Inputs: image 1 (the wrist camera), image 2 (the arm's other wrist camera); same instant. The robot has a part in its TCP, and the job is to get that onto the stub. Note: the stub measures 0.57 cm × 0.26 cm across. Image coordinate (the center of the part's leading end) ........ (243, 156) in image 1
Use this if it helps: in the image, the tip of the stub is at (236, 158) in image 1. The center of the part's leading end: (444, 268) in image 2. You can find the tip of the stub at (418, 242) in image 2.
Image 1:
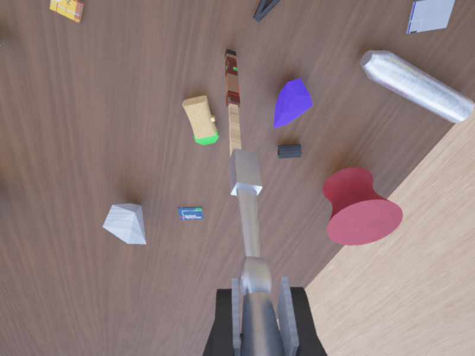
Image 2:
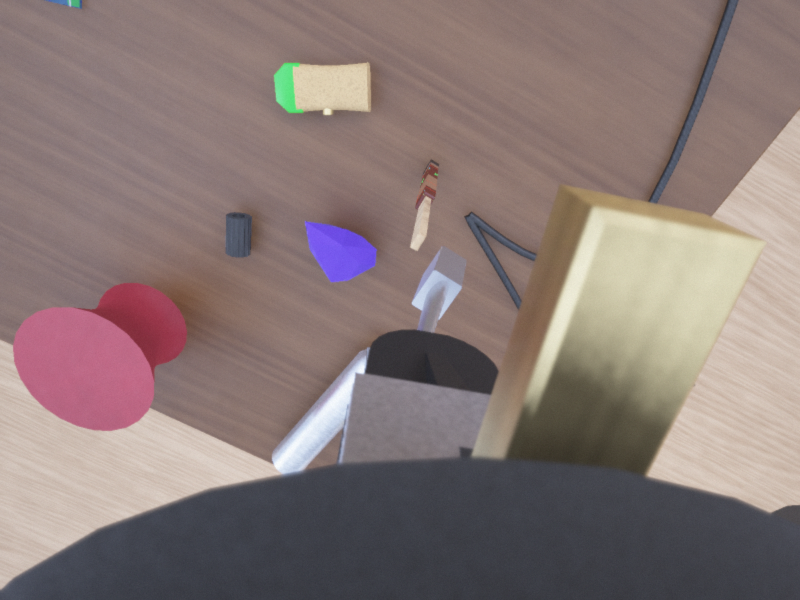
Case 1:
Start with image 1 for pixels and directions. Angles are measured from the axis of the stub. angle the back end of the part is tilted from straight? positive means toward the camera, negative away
-5°
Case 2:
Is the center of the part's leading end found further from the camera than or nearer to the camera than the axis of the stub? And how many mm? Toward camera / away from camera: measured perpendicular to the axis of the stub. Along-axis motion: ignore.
Nearer, 9 mm
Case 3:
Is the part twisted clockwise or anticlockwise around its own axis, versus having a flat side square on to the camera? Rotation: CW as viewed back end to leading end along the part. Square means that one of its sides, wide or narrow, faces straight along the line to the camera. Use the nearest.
Clockwise
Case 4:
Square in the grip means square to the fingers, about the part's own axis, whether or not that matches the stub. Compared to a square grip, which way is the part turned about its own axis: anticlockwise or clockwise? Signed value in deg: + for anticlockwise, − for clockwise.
-19
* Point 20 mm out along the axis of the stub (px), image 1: (237, 185)
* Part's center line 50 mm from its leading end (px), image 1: (252, 251)
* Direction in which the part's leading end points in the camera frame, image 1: [-0.06, -0.75, 0.65]
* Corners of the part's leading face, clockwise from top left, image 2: (442, 244), (467, 260), (446, 290), (422, 275)
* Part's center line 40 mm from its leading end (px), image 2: (426, 327)
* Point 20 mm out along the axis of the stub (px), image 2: (414, 263)
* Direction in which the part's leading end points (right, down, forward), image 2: [0.18, -0.40, 0.90]
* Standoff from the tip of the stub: 10 mm
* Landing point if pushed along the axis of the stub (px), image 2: (444, 257)
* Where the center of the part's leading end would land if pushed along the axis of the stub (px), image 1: (242, 143)
